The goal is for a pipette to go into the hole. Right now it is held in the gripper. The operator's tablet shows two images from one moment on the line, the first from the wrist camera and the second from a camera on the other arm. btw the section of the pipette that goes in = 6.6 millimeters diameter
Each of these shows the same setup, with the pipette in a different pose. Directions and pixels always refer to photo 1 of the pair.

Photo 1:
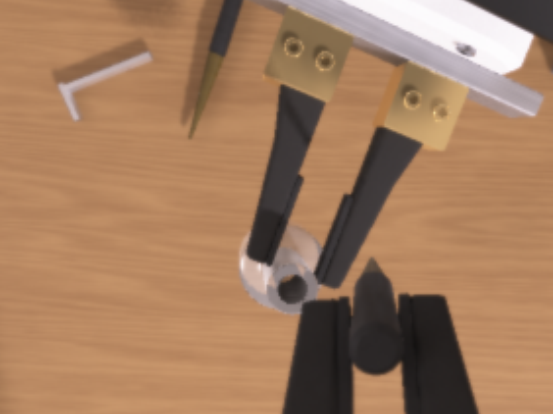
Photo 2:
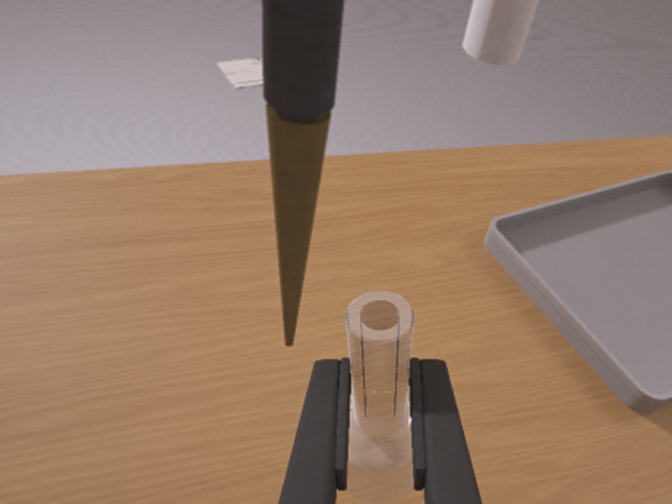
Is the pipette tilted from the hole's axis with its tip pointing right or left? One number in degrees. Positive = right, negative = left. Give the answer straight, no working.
+10
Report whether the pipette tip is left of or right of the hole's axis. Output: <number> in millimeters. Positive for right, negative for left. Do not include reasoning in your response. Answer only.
+18
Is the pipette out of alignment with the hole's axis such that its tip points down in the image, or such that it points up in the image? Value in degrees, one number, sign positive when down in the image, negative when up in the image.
-1
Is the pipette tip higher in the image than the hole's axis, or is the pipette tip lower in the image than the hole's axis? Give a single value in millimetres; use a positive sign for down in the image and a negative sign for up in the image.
-8

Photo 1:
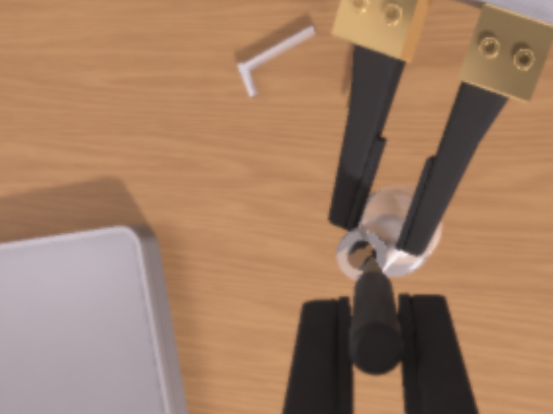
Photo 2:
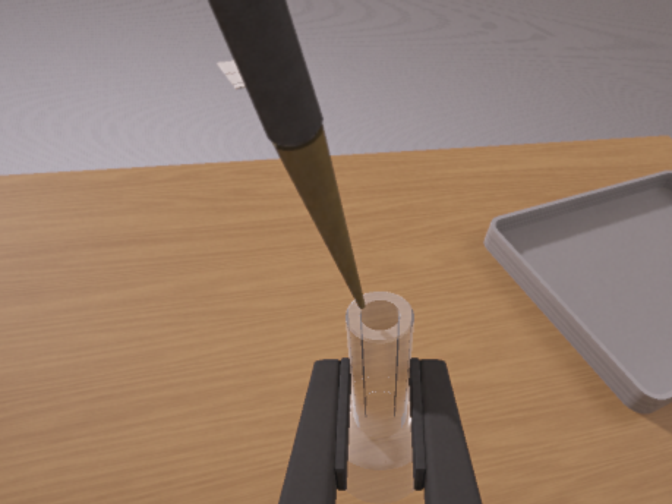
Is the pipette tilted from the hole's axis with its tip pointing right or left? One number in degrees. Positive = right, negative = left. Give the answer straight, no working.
-12
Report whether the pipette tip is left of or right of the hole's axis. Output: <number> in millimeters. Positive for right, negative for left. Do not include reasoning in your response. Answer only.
+3
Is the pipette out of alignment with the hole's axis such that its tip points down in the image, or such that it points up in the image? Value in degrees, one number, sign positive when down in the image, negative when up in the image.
+1
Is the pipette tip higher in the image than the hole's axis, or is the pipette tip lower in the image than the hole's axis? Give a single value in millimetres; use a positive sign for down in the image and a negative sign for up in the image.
0

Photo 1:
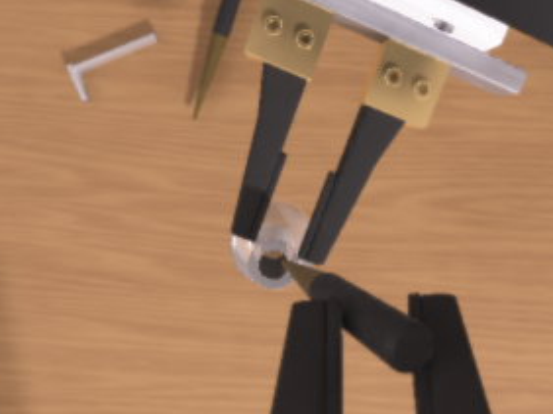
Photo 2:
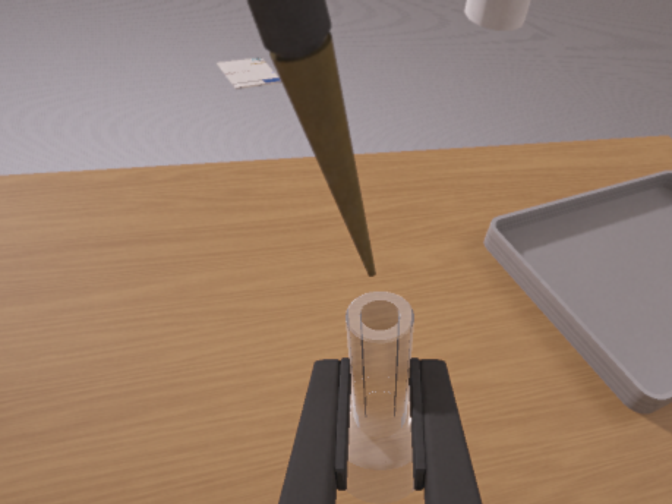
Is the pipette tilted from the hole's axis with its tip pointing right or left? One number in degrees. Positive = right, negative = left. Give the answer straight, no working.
-12
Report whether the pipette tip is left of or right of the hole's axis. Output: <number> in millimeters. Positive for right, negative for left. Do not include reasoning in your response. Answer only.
+2
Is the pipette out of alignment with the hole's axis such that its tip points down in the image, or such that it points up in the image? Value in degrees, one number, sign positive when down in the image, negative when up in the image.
0
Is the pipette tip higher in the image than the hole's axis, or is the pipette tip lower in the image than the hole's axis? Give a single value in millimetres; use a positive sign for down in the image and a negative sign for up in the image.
-3

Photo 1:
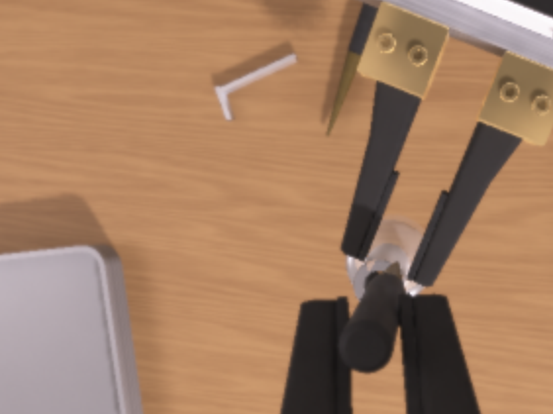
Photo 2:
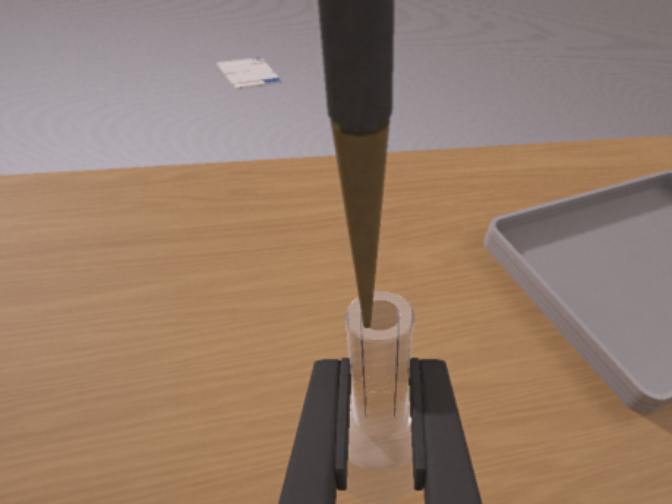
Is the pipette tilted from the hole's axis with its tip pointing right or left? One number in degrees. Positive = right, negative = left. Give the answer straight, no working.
0
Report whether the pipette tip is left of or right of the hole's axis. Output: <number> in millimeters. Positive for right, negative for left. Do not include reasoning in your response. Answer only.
+5
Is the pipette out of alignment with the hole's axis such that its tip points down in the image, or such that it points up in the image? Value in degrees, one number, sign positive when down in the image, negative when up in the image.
0
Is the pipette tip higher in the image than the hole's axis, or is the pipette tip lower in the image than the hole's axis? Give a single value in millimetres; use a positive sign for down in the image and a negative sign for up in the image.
-6

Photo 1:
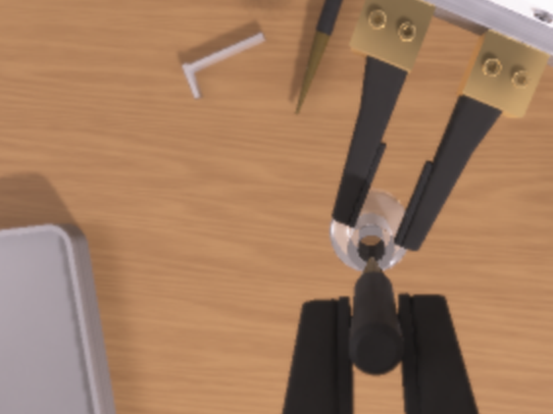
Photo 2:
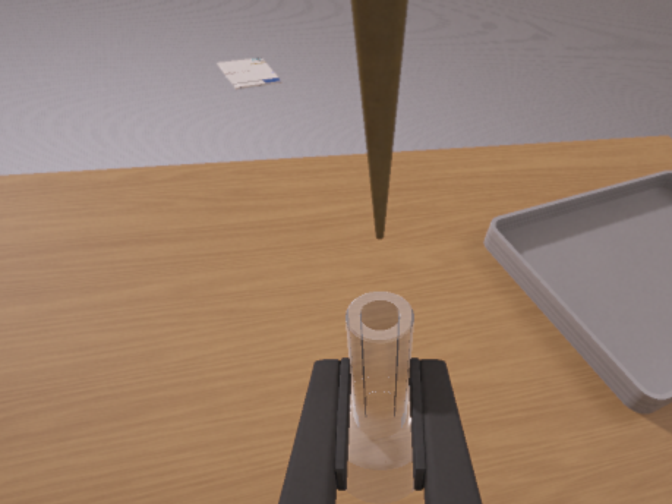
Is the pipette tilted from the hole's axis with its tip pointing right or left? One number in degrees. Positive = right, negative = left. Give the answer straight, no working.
0
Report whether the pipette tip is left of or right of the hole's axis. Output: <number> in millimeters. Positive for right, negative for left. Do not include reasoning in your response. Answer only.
0
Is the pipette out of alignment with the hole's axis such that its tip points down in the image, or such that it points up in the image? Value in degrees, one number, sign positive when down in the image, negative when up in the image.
0
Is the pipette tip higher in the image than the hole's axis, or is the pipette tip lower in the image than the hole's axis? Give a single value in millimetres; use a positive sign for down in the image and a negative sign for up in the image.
0
